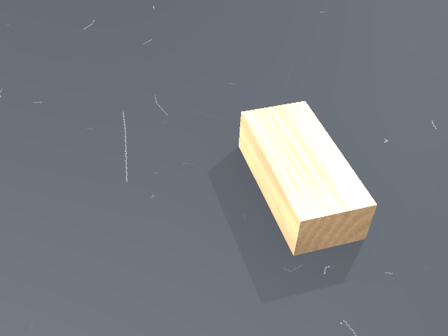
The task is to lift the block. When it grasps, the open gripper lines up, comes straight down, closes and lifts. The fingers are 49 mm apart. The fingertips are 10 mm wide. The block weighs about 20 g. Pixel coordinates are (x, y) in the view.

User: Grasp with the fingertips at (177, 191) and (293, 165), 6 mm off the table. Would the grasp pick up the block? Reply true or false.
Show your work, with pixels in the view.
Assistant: Way in: a finger hits the block at (293, 135).
Answer: false
